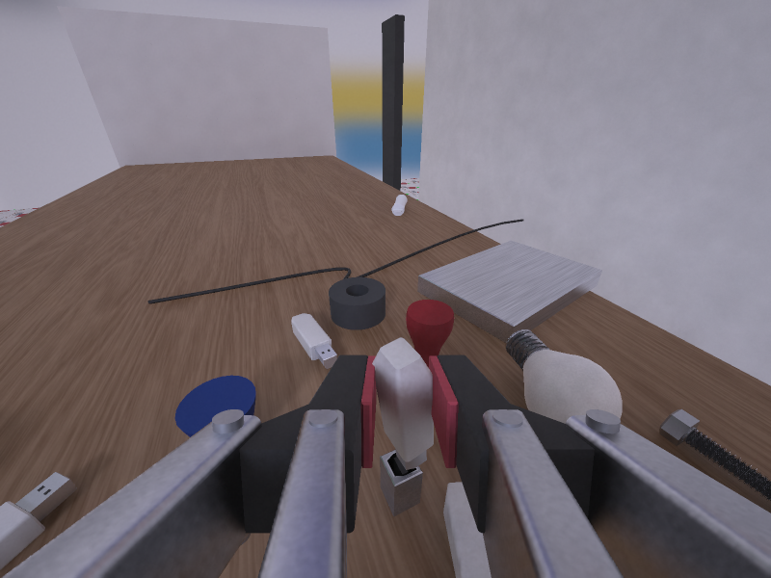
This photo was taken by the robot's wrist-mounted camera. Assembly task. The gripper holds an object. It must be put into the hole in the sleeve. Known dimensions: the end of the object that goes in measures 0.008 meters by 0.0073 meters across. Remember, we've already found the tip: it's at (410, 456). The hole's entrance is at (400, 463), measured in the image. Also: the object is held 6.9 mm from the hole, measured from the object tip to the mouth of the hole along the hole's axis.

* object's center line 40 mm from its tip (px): (402, 376)
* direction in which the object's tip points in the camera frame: [0.10, 0.81, 0.57]
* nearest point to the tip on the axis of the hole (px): (401, 451)
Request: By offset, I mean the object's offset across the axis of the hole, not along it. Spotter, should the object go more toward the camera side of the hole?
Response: No
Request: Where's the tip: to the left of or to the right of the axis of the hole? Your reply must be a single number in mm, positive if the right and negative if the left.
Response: 3.0
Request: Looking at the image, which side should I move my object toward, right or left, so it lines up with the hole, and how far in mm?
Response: Left, 3.0 mm
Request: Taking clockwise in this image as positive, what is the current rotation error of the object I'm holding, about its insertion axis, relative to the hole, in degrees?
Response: -5°
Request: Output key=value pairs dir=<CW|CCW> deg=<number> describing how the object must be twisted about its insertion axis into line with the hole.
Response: dir=CW deg=5
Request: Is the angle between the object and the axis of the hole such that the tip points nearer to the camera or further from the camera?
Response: further
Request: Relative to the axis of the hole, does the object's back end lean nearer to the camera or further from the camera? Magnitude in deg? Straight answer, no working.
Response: nearer, 6 degrees
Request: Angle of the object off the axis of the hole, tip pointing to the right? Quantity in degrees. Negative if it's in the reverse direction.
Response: 5
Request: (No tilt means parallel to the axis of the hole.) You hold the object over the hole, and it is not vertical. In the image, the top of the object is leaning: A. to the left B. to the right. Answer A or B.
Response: A
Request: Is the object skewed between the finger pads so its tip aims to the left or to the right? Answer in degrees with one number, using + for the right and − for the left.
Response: 6
